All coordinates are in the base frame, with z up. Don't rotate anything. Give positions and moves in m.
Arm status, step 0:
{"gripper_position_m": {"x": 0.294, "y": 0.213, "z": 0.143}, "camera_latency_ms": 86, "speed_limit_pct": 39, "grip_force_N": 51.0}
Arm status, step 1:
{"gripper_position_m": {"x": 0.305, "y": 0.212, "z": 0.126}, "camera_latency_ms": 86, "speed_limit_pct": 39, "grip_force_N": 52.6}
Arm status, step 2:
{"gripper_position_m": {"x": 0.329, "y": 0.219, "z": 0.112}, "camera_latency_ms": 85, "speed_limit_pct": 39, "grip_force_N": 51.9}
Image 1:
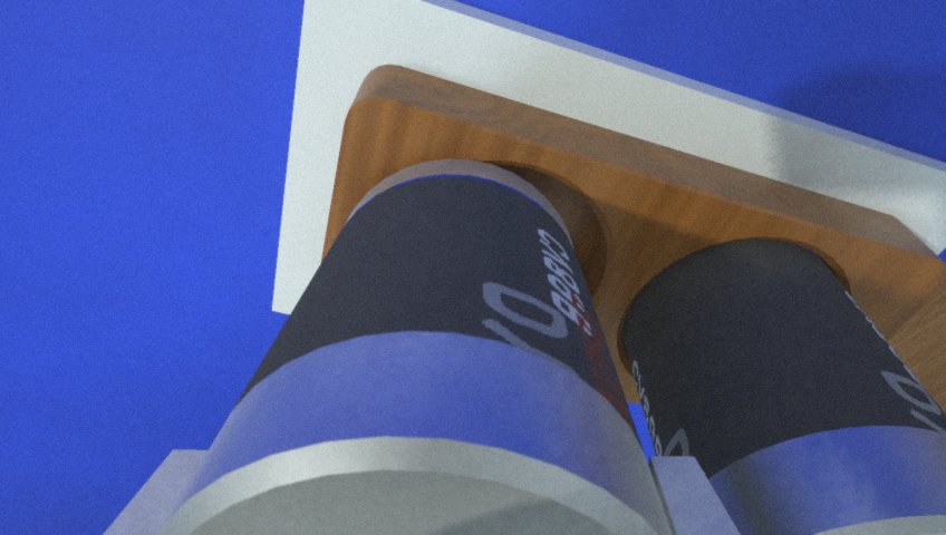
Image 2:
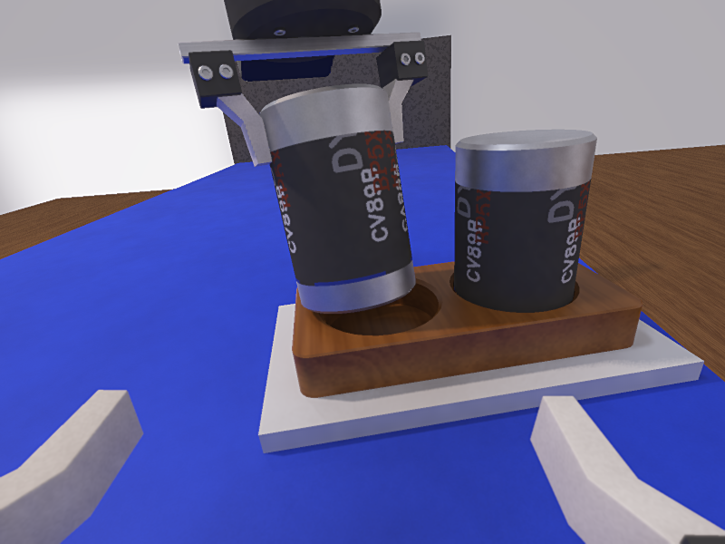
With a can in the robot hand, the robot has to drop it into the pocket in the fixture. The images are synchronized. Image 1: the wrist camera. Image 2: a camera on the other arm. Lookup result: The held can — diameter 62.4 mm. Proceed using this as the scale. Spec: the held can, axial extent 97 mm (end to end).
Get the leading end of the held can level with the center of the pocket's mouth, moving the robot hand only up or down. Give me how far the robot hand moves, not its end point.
{"x": 0.000, "y": 0.000, "z": -0.006}
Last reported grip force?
51.9 N
